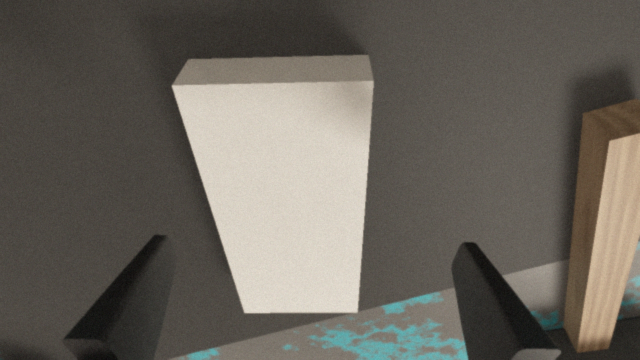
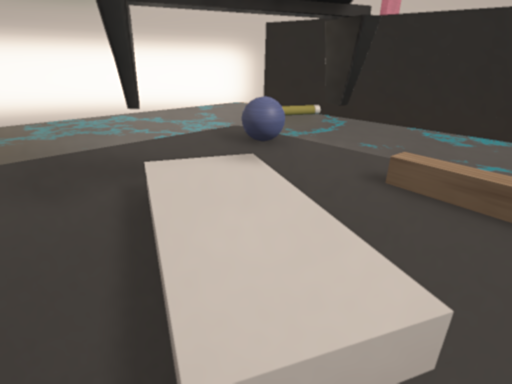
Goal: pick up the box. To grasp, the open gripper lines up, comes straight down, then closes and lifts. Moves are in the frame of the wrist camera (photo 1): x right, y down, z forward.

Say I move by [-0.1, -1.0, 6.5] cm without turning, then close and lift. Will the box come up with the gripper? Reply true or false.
true

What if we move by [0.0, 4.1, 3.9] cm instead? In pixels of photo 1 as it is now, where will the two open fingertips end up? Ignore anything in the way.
[205, 319] and [426, 324]

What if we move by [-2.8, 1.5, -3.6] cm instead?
[24, 323] and [401, 332]

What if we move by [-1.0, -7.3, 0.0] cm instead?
[147, 54] and [429, 62]

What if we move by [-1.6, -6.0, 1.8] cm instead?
[153, 100] and [402, 107]

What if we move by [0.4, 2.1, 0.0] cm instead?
[184, 304] and [466, 310]
